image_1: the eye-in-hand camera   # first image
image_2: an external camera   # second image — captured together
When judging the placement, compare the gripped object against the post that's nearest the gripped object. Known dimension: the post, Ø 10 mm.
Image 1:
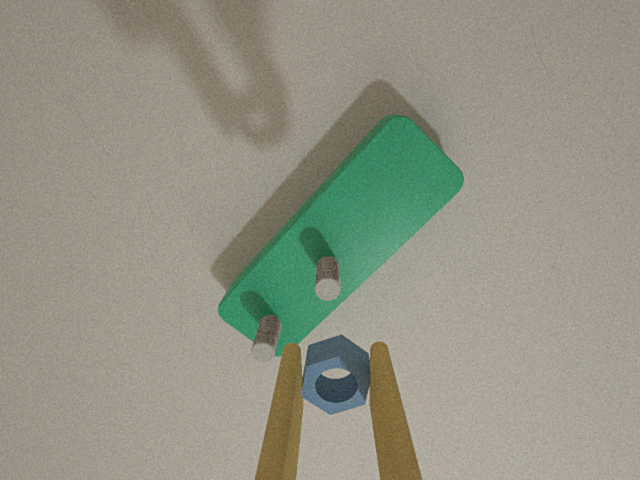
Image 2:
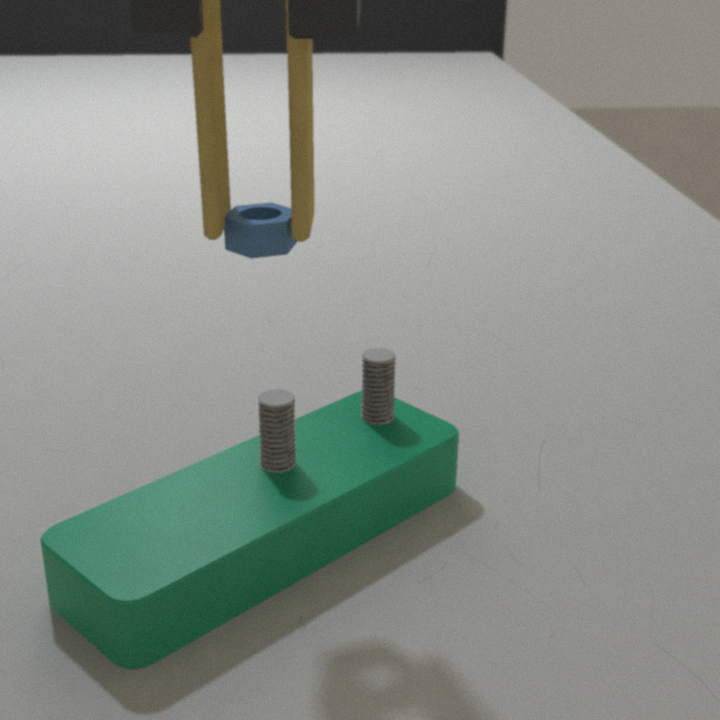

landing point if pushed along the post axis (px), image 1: [334, 287]
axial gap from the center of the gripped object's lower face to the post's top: 42.5 mm
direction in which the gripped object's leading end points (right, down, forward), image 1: [-0.01, -0.33, 0.94]
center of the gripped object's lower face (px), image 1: [335, 362]
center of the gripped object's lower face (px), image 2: [262, 246]
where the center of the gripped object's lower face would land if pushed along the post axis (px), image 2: [266, 398]
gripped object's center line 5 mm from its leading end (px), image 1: [335, 375]
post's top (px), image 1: [327, 289]
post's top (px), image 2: [276, 396]
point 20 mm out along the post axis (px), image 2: [274, 328]
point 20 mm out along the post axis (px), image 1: [326, 319]
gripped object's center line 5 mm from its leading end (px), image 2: [261, 227]

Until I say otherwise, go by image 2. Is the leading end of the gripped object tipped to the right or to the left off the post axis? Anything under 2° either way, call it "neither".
neither

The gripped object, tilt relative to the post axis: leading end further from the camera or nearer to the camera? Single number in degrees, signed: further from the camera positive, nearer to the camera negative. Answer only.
0

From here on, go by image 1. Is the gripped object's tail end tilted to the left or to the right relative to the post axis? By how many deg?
right, 1°
